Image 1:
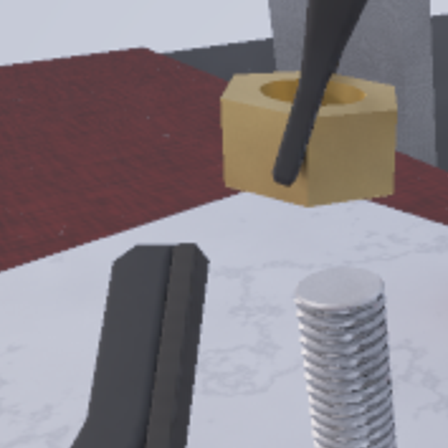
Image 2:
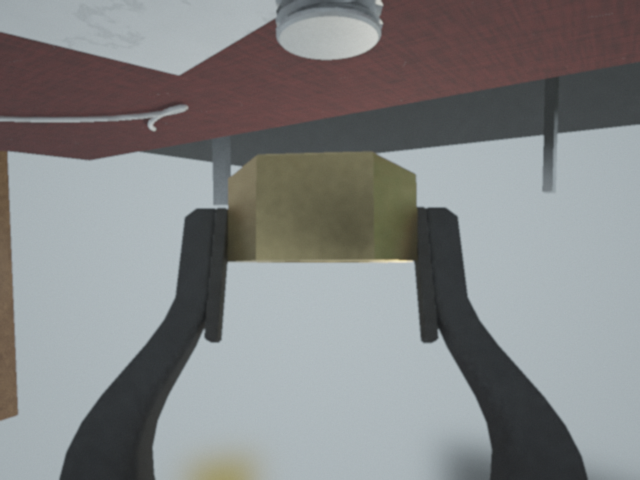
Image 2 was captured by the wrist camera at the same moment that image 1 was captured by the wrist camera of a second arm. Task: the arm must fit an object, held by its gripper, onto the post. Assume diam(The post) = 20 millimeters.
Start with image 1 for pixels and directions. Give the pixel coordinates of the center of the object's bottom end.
[312, 175]

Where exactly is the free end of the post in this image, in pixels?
[339, 285]

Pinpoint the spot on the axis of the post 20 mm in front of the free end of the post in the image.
[330, 197]

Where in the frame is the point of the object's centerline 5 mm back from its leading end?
[312, 151]

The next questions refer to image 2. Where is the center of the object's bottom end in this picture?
[320, 175]

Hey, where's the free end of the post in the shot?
[328, 40]

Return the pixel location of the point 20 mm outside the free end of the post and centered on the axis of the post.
[328, 149]

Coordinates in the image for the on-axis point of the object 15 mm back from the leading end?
[320, 251]

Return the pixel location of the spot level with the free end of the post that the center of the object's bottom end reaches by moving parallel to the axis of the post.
[320, 47]

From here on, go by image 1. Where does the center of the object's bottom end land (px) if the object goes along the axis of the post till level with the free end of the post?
[324, 282]

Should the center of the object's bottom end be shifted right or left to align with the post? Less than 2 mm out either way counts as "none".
Right

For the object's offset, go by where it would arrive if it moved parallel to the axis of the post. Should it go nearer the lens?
Yes

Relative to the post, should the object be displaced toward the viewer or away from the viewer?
Toward the viewer

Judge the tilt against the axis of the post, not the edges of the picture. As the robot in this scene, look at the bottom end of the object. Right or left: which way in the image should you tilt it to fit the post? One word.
right

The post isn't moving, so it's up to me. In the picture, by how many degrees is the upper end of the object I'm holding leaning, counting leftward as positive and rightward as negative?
-6°

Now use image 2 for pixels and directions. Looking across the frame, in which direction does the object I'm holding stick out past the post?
To the left.

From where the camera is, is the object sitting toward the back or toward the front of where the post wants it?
back
